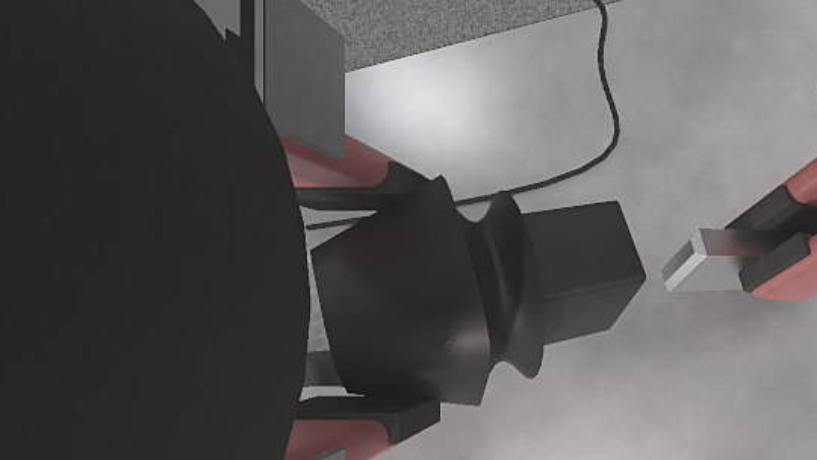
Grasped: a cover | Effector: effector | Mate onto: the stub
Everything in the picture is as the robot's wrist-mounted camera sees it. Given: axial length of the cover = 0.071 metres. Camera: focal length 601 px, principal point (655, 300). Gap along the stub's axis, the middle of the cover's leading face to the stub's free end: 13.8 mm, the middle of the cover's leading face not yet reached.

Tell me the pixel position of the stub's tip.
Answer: (676, 261)

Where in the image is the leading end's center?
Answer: (613, 269)

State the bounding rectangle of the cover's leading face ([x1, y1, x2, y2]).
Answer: [585, 197, 648, 331]

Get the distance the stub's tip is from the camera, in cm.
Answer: 13.1 cm

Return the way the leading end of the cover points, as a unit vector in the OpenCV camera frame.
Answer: [0.89, -0.20, 0.42]

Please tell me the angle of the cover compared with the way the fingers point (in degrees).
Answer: 64

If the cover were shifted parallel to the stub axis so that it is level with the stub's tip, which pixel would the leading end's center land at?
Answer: (669, 268)

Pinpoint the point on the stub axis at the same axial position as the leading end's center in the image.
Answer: (620, 262)

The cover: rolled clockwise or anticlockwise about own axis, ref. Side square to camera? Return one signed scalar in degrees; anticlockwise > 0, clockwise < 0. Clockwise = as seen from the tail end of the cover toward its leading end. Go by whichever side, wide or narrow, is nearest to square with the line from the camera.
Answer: 22

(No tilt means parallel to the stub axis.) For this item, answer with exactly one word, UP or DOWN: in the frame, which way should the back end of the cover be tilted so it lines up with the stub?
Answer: UP

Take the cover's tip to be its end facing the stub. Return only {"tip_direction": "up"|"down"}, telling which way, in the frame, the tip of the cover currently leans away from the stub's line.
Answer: {"tip_direction": "up"}

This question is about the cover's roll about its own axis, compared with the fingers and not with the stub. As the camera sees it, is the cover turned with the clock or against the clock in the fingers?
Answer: against

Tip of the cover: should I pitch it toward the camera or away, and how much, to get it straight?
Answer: Away, 4°

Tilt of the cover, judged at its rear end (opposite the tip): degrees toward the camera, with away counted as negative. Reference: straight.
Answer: -4°

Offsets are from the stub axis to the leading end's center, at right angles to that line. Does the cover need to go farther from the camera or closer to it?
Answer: Closer to the camera, by 3.3 mm.

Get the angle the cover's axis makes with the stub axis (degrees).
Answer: 10
